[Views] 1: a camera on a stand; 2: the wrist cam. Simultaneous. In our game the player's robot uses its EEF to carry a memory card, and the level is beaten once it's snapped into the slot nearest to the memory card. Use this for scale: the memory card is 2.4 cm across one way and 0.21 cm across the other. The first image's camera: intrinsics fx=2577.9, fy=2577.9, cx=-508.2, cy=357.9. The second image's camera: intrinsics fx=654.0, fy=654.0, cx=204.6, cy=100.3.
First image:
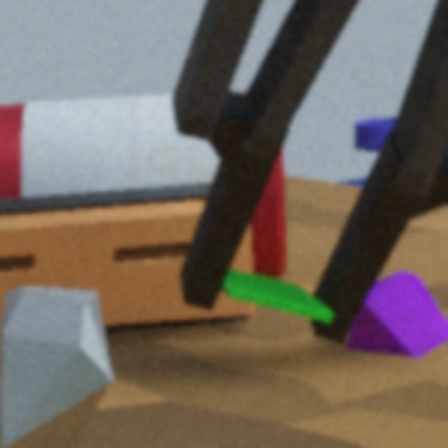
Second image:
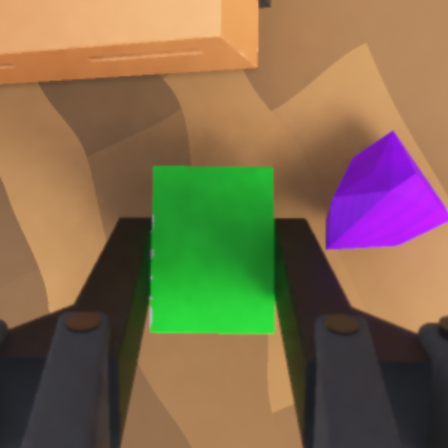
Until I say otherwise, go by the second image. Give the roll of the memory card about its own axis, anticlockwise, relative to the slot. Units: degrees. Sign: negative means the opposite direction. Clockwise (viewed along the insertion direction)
-19
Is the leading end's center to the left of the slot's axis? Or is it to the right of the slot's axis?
right
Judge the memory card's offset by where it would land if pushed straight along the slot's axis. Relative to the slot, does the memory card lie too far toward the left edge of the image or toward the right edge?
It lies too far toward the right edge.
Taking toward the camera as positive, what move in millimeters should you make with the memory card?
-2.8 mm
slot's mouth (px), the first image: [166, 252]
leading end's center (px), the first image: [250, 277]
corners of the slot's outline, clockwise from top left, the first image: [114, 249], [218, 241], [219, 255], [115, 263]
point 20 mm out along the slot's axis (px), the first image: [182, 266]
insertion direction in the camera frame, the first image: [0.07, -0.22, 0.97]
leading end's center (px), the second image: [213, 166]
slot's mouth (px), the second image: [141, 55]
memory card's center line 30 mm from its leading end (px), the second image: [212, 321]
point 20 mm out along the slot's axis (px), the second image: [138, 149]
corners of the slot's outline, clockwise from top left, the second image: [84, 57], [195, 48], [201, 53], [92, 61]
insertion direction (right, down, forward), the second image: [0.02, -0.98, 0.18]
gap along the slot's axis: 23.4 mm
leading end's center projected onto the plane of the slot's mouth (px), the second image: [214, 54]
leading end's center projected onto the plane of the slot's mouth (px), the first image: [229, 259]
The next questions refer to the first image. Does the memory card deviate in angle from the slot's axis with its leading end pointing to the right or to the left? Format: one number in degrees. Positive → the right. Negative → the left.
0
